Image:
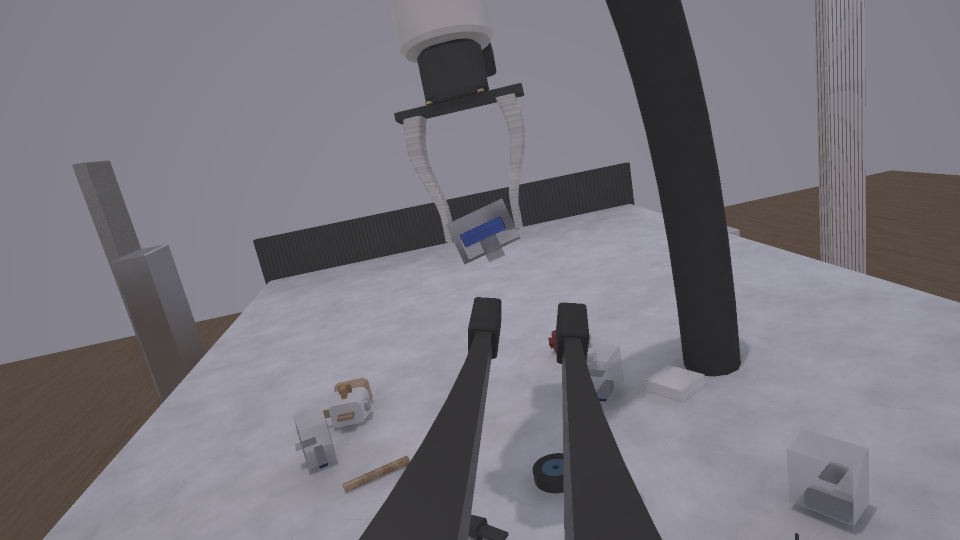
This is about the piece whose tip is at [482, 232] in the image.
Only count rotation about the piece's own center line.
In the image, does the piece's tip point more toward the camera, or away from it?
toward
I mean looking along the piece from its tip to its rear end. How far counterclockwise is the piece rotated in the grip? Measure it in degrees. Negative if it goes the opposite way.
14
